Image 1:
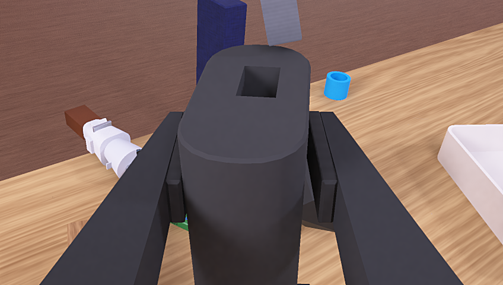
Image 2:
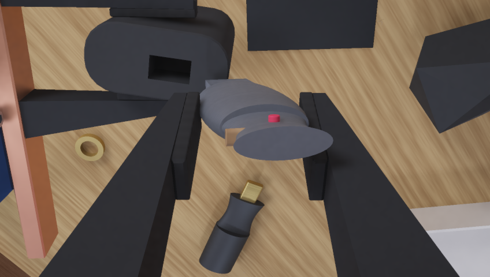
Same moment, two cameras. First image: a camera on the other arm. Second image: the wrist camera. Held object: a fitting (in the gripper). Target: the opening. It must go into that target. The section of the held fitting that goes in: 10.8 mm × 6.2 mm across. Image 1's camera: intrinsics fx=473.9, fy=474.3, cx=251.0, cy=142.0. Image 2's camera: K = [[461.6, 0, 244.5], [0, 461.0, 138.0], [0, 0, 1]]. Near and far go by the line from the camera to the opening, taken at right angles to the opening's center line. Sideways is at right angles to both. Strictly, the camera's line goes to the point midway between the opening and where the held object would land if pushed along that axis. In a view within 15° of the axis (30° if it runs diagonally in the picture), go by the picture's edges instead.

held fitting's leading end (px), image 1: (283, 37)
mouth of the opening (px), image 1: (259, 80)
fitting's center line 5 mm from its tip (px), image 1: (279, 11)
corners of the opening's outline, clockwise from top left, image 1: (244, 65), (280, 67), (275, 97), (235, 95)
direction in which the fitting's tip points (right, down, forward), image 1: [0.19, 0.89, 0.41]
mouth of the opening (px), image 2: (169, 69)
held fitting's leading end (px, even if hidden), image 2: (225, 90)
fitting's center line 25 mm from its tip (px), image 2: (241, 105)
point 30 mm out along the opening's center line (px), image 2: (146, 107)
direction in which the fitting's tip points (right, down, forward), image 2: [-0.17, -0.22, 0.96]
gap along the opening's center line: 1.6 mm
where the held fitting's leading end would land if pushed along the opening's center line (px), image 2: (226, 89)
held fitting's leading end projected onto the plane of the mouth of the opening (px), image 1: (283, 45)

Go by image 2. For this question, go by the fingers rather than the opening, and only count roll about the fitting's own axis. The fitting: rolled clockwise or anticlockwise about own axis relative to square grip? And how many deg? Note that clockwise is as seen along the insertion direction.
1° anticlockwise

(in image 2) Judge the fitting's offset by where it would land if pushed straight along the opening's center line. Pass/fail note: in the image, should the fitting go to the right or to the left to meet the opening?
To the left

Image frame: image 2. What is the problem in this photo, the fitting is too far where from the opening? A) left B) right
B

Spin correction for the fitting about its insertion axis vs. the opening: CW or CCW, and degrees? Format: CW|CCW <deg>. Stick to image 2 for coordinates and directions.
CW 8

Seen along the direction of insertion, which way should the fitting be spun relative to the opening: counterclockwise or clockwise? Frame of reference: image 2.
It should be spun clockwise.

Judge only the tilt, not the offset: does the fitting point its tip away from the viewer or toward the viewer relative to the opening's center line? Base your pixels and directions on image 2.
away

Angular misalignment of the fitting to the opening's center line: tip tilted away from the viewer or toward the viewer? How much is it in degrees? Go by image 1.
10° toward

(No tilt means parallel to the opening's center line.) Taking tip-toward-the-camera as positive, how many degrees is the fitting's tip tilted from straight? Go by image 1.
10 degrees
